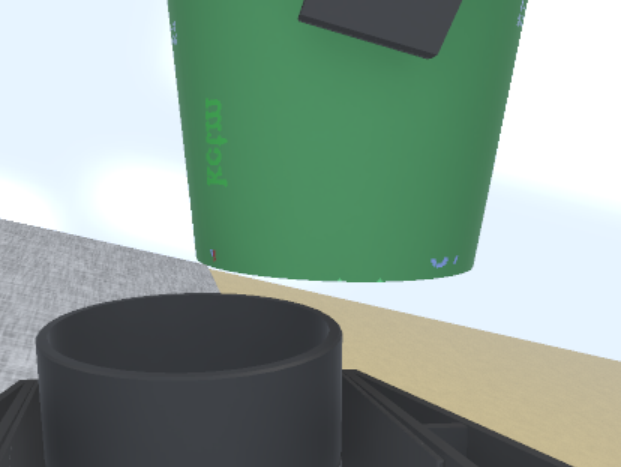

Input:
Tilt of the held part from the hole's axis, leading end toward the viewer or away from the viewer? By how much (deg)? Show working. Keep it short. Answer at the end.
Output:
If it were straight, the held part would be seen about 80° from end-on
It's seen about 82° from end-on
Its tail end leans 82 - 80 = 2° away from the viewer, so its leading end points toward the viewer
Final answer: toward, 2°
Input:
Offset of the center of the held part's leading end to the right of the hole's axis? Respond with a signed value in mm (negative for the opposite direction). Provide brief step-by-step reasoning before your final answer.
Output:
Leading end at [327, 258], hole at [186, 325]
Gap along the axis ≈ 10.9 mm
Pushed straight in, it lands at [327, 320]
Its miss has a component of 141.2 px to the right
Scale that way ≈ 5.87 px/mm
Offset = 141.2 / 5.87 = 24.1 mm
Final answer: 24.1
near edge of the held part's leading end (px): [345, 281]
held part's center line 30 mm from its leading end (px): [334, 74]
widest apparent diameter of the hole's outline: 281 px
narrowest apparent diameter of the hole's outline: 78 px
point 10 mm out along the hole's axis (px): [184, 269]
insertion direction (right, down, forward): [0.05, 0.98, 0.18]
